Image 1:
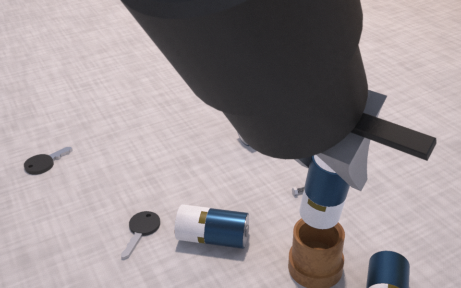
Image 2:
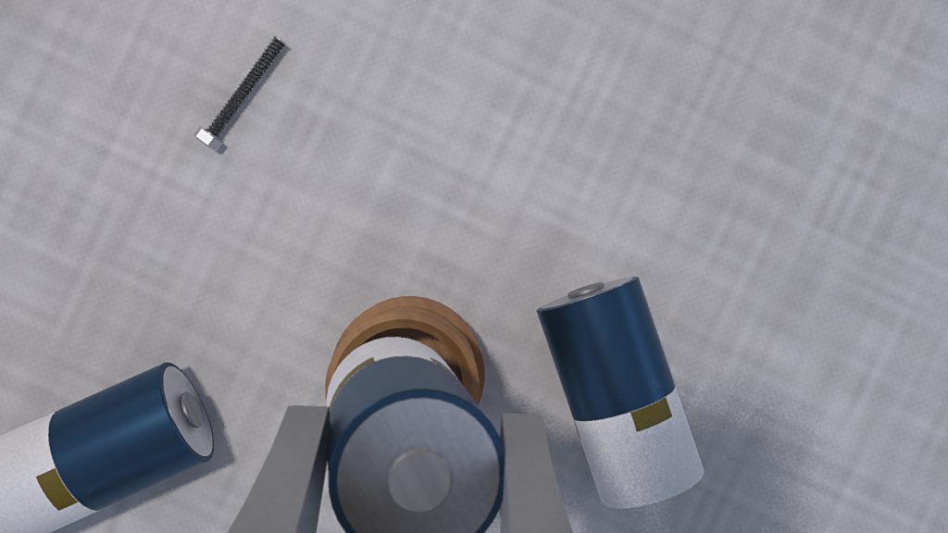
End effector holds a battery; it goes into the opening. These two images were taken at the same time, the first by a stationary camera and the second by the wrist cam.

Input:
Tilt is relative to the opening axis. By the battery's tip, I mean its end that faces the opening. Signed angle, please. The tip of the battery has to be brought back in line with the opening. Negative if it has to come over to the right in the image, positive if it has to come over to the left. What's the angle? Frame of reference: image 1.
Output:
-6°

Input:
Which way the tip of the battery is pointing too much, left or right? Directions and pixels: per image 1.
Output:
It points too much to the left.

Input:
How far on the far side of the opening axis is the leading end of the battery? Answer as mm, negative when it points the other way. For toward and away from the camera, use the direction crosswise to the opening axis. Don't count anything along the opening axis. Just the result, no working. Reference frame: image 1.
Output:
0.5

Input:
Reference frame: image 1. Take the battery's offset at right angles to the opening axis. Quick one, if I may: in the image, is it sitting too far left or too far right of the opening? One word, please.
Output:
left

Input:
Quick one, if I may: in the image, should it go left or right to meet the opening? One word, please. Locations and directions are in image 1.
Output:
right

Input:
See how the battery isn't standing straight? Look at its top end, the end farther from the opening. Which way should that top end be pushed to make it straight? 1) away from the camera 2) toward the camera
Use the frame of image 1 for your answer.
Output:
1
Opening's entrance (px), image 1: (319, 232)
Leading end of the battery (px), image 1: (319, 213)
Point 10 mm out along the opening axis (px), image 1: (320, 221)
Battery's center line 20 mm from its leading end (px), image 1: (325, 192)
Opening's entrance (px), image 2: (402, 389)
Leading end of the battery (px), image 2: (392, 401)
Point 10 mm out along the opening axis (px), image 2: (400, 396)
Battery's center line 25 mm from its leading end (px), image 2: (403, 433)
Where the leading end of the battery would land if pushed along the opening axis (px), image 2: (397, 389)
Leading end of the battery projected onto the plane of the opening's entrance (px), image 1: (317, 231)
